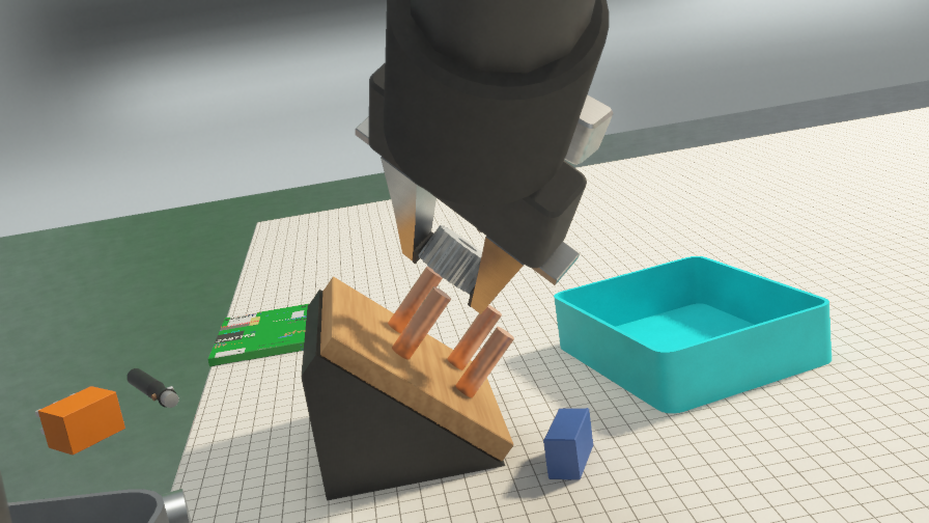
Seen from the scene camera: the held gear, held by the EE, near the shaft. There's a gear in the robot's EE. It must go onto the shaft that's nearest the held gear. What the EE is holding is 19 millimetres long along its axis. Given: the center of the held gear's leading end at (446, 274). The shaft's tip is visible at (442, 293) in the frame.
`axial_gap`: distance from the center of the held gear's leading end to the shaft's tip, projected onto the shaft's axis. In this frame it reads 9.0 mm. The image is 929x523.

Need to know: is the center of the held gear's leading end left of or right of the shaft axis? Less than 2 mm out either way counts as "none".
Left

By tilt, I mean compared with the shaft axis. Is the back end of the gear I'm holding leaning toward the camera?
No.

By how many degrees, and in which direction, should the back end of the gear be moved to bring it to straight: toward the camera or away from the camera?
2°, toward the camera

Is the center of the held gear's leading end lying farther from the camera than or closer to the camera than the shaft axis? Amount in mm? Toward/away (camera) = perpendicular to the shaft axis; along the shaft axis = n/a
Unclear from this view: probably between 3.0 mm closer and 10.0 mm farther. A closer look or another angle would help.

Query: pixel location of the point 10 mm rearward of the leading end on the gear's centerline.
(457, 259)

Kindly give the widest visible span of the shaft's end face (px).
22

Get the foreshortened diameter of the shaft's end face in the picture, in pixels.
4

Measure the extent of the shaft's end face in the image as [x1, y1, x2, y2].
[433, 286, 451, 299]

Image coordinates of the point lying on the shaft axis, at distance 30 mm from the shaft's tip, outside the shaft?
(475, 245)

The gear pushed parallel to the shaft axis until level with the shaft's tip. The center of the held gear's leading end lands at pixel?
(436, 288)

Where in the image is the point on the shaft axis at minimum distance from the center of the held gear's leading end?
(452, 278)
